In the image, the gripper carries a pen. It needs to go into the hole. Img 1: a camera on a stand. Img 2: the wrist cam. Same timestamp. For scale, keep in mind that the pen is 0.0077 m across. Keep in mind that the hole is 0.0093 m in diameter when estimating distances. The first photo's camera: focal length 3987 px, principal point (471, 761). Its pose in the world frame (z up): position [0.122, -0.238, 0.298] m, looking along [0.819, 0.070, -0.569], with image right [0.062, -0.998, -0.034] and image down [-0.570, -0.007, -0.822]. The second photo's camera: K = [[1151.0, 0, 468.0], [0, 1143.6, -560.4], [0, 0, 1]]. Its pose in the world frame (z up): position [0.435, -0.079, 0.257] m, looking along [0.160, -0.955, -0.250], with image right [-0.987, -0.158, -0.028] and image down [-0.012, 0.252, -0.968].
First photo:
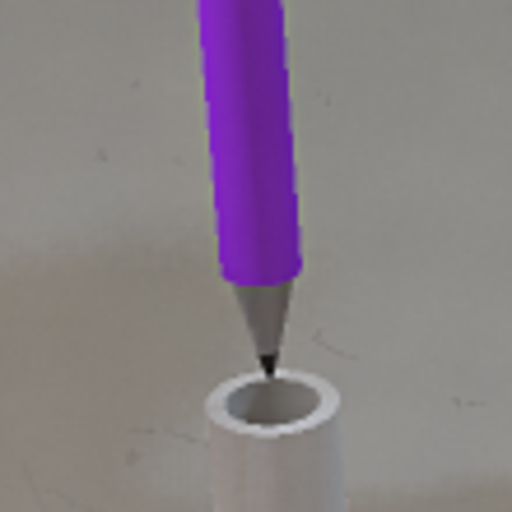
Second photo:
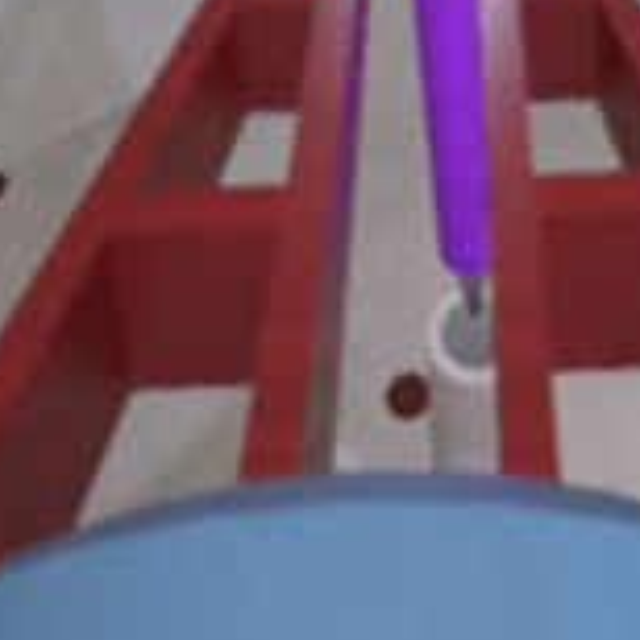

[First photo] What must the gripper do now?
Swing the pen's top 2.6° towards the camera, pivoting on its bottom. Then push it straight in.
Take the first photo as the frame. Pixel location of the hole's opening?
(272, 402)
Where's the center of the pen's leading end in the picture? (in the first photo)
(270, 375)
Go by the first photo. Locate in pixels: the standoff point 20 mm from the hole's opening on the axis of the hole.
(259, 217)
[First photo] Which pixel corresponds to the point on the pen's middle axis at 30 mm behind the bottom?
(246, 85)
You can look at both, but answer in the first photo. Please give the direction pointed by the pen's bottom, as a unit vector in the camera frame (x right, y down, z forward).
[0.04, 0.85, 0.53]
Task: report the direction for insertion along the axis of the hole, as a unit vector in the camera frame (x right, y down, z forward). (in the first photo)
[0.03, 0.82, 0.57]
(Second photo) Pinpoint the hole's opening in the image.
(476, 332)
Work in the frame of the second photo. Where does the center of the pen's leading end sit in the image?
(475, 315)
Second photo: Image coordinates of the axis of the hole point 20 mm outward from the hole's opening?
(472, 208)
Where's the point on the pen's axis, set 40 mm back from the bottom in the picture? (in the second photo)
(451, 58)
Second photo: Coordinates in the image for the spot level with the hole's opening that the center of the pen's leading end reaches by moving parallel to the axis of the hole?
(476, 332)
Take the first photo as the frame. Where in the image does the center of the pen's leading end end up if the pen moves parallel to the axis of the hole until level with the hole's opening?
(271, 402)
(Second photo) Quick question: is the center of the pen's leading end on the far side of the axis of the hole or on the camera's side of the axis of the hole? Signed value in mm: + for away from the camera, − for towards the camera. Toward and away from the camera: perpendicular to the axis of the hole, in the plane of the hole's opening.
-0.1
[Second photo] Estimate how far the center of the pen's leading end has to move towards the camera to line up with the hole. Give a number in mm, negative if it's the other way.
-0.1
